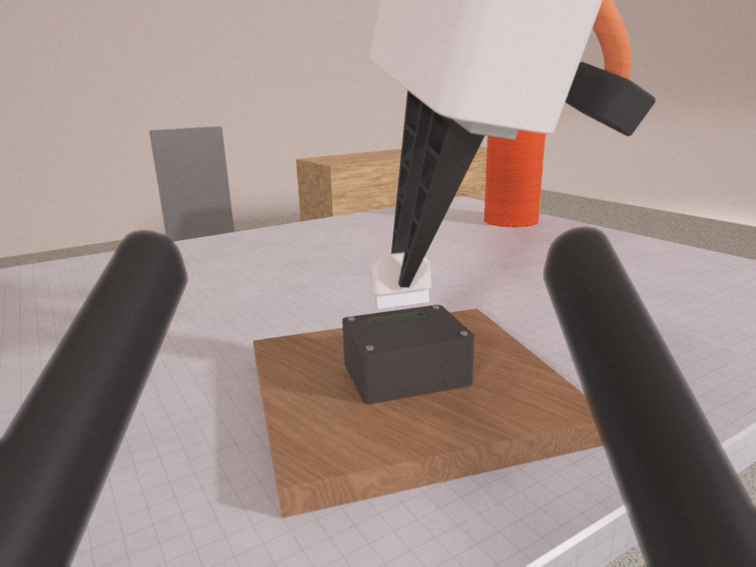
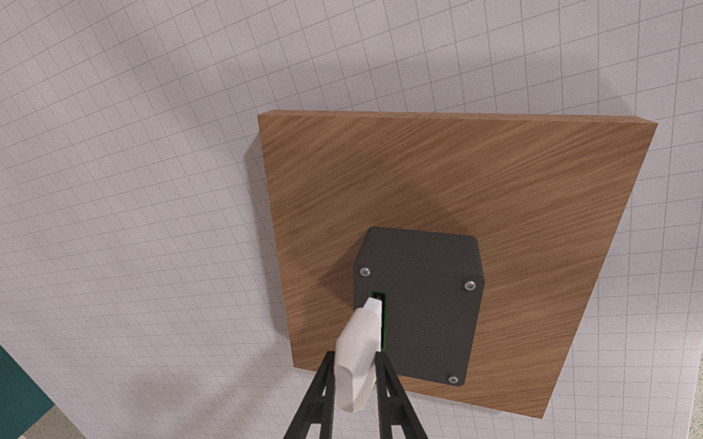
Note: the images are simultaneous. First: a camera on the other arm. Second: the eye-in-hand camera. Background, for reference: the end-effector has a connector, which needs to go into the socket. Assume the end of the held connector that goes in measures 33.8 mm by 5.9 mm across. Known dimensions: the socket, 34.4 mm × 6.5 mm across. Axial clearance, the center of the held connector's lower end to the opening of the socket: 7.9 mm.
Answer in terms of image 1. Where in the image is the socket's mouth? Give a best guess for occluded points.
(397, 317)
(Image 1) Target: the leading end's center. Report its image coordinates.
(402, 304)
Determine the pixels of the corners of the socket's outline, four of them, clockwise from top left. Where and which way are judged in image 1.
(369, 319), (421, 311), (425, 315), (372, 323)
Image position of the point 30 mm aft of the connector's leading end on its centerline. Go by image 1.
(399, 257)
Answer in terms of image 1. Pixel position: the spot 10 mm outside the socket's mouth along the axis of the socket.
(397, 302)
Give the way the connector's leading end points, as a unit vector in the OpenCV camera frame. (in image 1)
[0.08, 0.98, 0.18]
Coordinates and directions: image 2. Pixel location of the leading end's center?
(374, 328)
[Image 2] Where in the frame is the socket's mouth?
(377, 321)
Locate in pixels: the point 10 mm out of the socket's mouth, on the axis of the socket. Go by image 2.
(373, 337)
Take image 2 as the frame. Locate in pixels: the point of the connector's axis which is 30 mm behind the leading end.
(346, 384)
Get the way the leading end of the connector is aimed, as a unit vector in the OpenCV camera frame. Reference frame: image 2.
[0.40, -0.42, 0.81]
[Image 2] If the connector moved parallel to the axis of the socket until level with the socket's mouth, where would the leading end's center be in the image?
(377, 315)
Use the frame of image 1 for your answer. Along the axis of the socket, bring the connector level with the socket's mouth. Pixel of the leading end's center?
(402, 316)
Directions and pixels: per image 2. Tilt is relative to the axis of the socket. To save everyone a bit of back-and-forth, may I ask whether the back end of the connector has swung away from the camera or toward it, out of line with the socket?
Away
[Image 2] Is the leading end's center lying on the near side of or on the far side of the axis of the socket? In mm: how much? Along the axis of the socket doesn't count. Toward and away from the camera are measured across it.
near side, 3 mm
